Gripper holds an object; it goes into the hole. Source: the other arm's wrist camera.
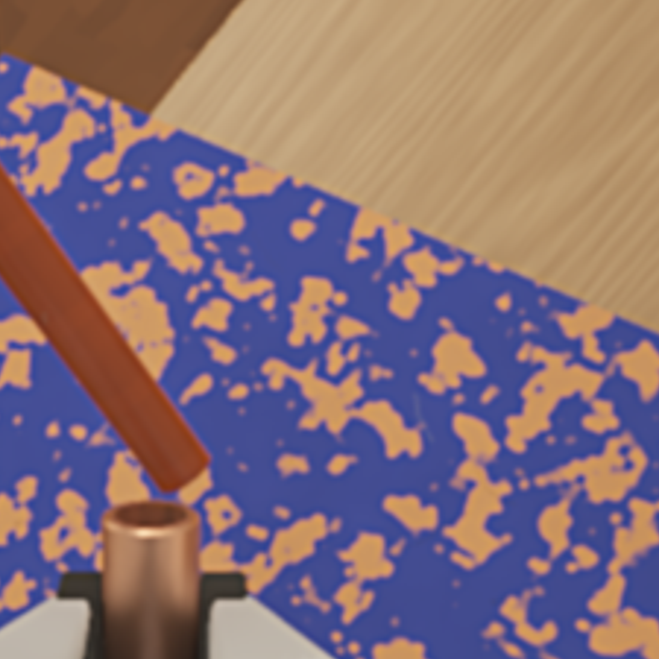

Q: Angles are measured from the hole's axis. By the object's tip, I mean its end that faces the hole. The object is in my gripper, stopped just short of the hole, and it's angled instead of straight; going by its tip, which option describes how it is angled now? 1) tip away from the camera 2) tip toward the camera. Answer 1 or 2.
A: 1

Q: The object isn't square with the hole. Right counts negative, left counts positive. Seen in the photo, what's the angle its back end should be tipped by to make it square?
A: -34°

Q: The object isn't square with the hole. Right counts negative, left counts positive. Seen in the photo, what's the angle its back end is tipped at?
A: 34°

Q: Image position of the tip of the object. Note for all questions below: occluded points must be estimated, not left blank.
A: [185, 473]

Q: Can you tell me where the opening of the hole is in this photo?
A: [150, 514]

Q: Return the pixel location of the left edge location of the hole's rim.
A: [114, 514]

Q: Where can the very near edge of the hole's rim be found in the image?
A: [150, 527]

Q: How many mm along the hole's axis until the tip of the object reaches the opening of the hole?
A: 4 mm

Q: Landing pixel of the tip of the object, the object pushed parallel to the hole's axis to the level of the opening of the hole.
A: [185, 515]
